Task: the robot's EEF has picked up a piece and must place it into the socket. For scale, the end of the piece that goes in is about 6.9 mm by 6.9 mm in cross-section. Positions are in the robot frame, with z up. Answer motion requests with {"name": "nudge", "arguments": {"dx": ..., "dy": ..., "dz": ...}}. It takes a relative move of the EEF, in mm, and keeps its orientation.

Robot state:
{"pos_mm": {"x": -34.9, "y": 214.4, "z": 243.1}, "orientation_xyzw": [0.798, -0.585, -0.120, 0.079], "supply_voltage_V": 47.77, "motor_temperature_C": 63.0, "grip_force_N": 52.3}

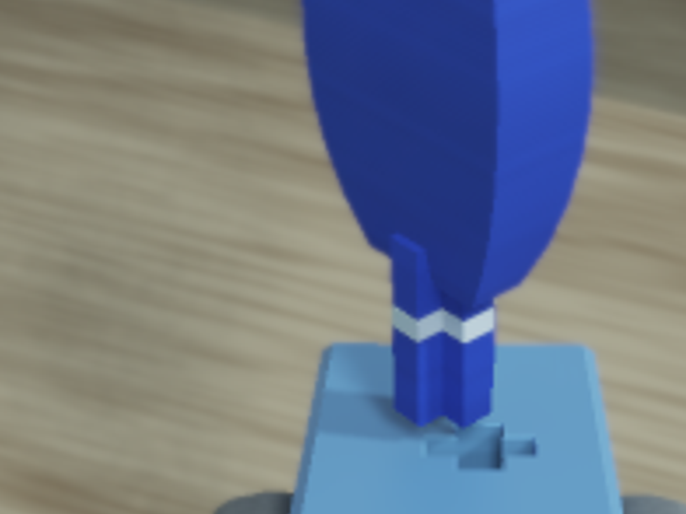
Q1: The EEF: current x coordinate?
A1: -34.9
